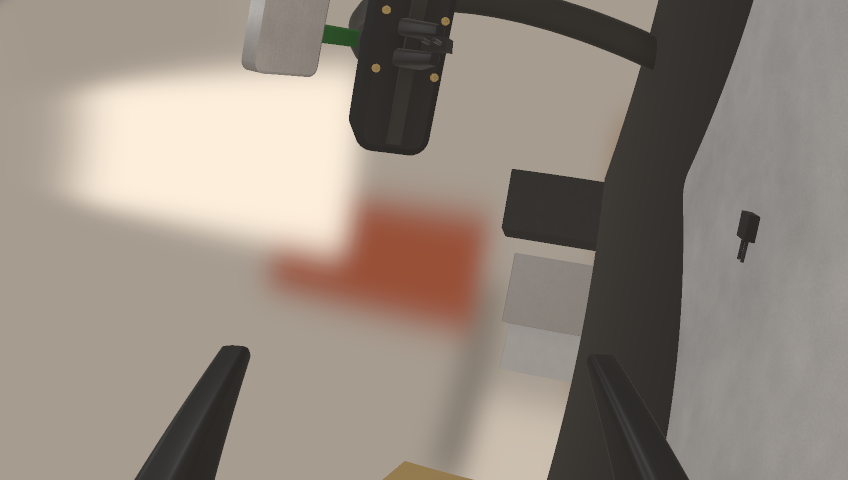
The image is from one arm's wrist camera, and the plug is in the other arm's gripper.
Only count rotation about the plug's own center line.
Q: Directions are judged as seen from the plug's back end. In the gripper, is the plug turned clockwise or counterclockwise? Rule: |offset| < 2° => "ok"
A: clockwise
